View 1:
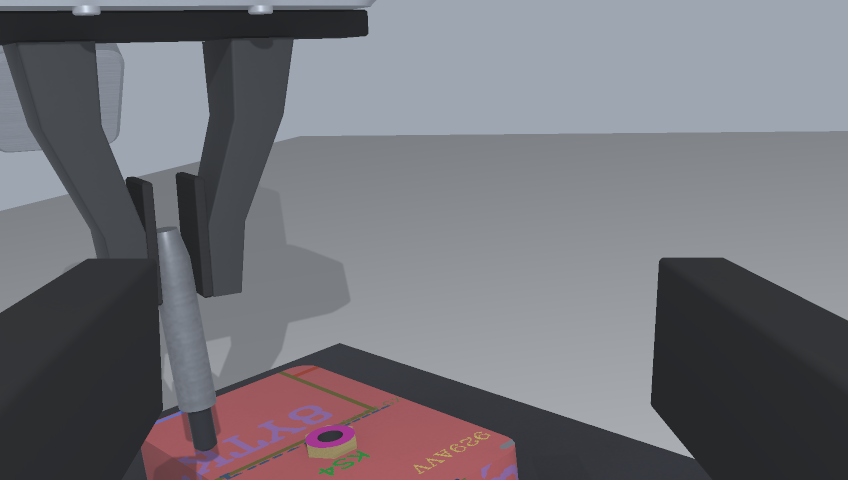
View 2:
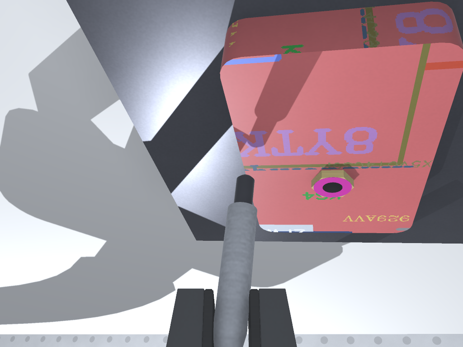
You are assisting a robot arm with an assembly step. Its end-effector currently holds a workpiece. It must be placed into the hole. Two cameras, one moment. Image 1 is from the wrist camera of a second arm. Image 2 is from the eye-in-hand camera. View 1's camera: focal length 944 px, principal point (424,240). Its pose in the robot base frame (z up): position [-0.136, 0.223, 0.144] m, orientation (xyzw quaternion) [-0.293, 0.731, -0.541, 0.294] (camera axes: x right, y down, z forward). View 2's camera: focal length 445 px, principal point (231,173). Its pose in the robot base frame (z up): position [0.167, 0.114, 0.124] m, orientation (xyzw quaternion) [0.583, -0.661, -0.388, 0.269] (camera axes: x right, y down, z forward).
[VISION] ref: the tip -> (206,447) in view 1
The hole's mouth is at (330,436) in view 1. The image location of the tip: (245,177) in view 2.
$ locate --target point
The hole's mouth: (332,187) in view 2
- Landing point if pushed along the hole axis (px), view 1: (209,463)
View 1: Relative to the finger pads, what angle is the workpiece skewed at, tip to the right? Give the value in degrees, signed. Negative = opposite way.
6
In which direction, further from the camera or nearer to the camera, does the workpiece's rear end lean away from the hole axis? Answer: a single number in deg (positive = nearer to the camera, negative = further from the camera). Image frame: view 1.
1
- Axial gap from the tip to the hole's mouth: 4.1 mm
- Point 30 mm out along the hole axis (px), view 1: (312,318)
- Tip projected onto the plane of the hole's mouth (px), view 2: (246,166)
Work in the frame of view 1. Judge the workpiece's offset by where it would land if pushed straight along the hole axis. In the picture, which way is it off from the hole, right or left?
left
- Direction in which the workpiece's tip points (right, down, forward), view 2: [0.10, -0.83, 0.55]
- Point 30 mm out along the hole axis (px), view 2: (335,276)
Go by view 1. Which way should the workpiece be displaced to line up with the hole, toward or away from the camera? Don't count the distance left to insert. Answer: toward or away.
away
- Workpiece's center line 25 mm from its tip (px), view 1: (186,347)
